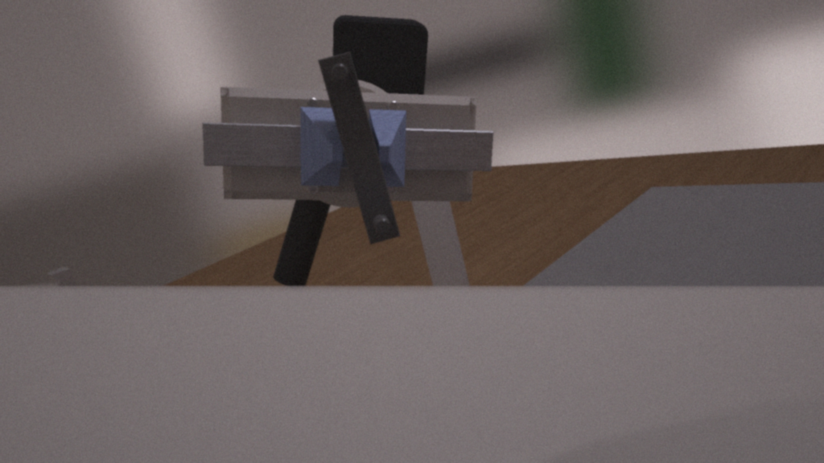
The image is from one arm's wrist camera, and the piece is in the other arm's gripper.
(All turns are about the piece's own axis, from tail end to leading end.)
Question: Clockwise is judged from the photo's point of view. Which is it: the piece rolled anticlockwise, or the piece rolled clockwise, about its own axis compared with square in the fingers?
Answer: Anticlockwise
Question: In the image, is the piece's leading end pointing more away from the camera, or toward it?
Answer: Toward
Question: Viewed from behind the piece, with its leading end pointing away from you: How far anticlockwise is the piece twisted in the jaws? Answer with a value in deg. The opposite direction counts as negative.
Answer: -16.4
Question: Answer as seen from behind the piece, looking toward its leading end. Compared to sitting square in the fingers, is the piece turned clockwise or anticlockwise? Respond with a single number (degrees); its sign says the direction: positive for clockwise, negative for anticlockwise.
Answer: 16.4
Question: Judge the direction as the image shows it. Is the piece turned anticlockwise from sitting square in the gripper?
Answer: Yes
